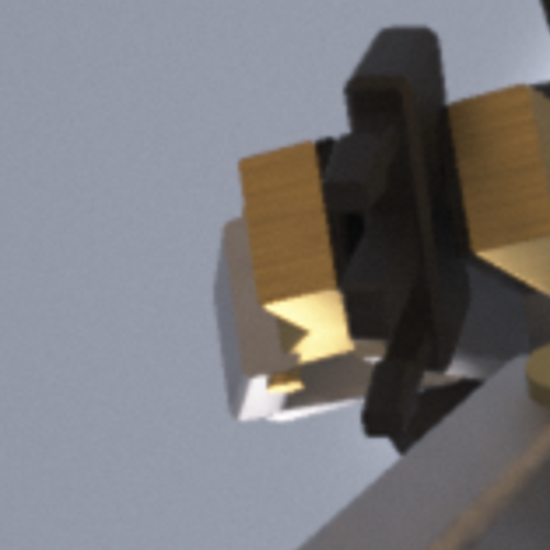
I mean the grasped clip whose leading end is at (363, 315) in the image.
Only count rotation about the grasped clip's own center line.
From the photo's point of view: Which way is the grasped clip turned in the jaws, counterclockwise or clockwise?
Clockwise
